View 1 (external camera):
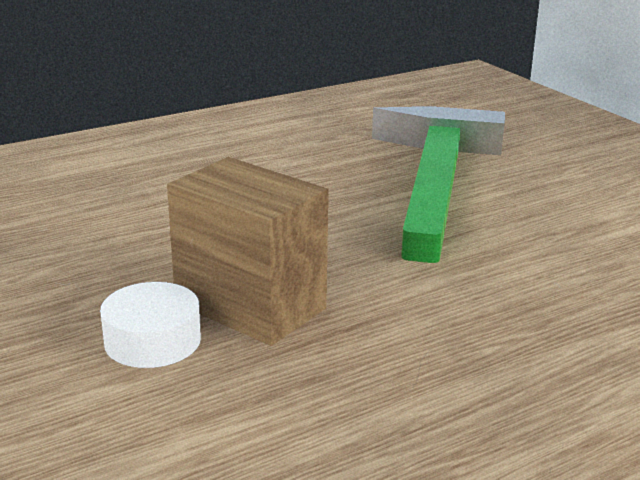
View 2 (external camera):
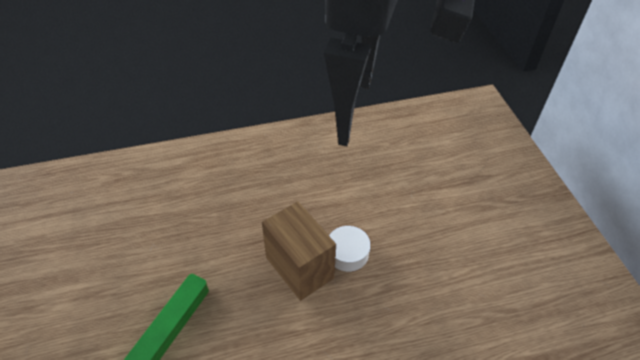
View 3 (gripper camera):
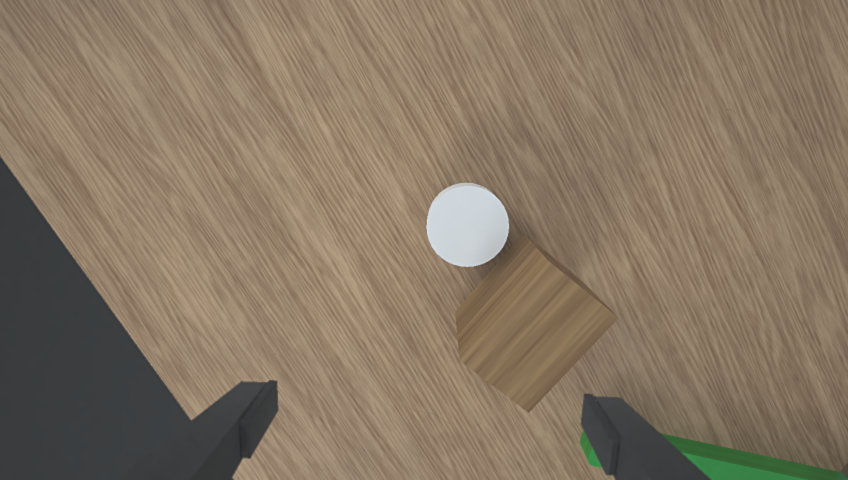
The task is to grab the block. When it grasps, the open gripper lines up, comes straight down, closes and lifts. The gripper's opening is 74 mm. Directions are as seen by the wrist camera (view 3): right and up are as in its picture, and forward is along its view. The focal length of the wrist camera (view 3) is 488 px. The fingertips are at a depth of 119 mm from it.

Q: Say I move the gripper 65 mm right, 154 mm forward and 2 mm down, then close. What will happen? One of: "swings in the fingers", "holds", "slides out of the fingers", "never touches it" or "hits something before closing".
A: holds

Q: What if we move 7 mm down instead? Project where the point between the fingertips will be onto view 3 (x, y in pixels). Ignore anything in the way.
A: [429, 430]

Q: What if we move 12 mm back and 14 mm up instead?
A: [429, 356]

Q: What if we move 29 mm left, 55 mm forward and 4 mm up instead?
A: [345, 338]
